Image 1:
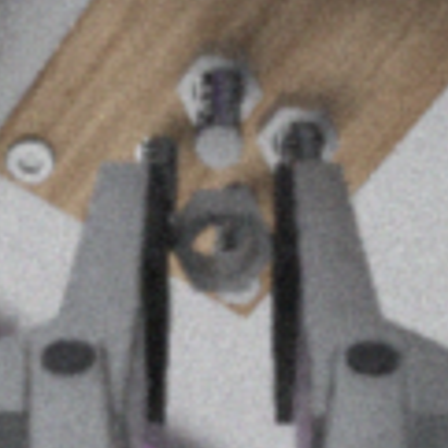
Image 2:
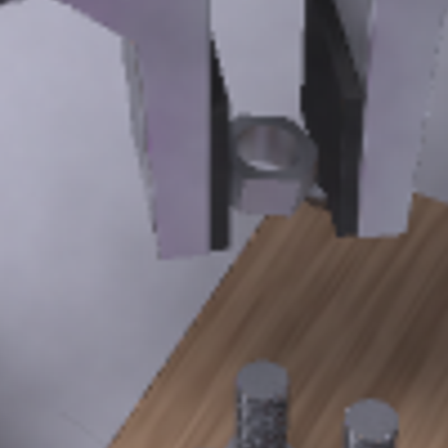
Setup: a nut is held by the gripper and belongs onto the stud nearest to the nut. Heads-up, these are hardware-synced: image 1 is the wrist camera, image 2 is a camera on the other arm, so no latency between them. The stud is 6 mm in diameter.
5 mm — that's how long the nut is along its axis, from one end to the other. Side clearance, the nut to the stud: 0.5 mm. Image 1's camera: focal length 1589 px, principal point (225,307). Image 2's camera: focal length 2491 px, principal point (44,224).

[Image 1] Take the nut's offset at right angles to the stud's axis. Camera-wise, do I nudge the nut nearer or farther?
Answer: farther

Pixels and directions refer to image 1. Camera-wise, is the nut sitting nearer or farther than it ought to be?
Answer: nearer

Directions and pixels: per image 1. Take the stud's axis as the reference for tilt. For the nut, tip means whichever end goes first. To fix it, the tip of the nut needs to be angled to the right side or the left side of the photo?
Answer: It needs to be angled to the right side.

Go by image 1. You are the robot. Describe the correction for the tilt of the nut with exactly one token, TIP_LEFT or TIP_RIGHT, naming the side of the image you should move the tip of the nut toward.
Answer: TIP_RIGHT

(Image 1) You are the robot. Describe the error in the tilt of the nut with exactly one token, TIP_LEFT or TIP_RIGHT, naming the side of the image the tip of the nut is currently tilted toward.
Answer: TIP_LEFT
